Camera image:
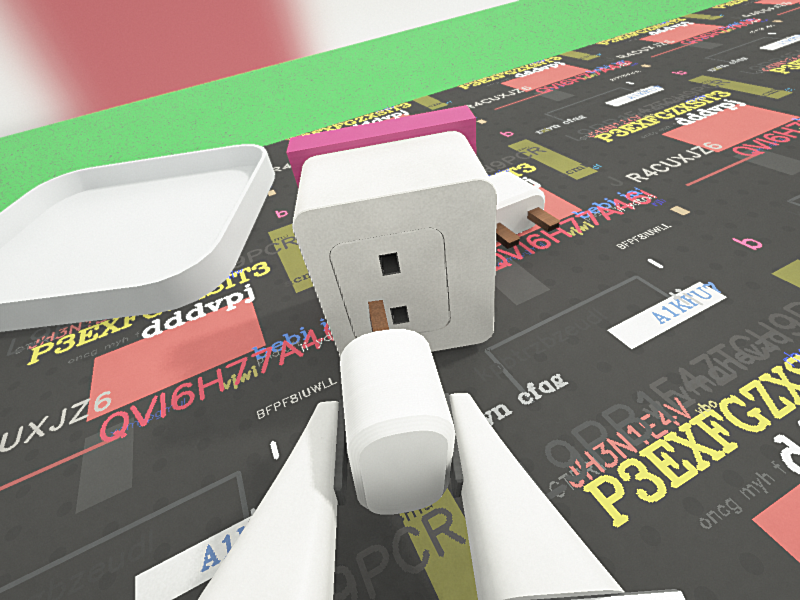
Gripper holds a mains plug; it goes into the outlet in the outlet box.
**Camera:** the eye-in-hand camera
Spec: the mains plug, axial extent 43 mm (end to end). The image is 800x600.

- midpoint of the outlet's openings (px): x=395, y=291
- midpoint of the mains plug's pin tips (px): x=378, y=335
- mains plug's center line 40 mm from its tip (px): x=402, y=463
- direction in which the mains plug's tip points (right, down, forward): [-0.17, -0.65, 0.74]
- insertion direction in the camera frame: [-0.10, -0.67, 0.74]
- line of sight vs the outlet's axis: 40.5°
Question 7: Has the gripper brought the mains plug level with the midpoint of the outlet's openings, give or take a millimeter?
no
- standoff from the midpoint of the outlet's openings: 17.7 mm
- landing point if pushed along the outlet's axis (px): x=374, y=296
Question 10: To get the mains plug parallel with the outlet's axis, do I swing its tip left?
no
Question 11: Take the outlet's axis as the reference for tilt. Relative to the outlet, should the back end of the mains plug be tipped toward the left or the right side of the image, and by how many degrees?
Toward the left side, 4.2 degrees
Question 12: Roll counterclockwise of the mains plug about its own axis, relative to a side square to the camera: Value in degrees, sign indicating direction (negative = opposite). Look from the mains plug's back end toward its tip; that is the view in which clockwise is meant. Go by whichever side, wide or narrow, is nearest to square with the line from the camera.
-4.0
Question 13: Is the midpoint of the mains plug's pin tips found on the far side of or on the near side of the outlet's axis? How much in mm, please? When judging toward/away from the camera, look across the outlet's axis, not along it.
far side, 1.3 mm
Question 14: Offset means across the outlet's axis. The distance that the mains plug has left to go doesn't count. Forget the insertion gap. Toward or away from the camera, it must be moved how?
Toward the camera
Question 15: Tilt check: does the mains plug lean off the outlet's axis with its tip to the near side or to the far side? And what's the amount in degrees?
far side, 0.5°
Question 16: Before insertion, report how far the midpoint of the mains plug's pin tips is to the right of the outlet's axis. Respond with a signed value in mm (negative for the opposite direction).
-6.7
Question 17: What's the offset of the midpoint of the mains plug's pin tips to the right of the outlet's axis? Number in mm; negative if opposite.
-6.7
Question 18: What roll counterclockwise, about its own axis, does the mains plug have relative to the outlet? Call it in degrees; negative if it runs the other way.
-6.7
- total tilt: 4.2°
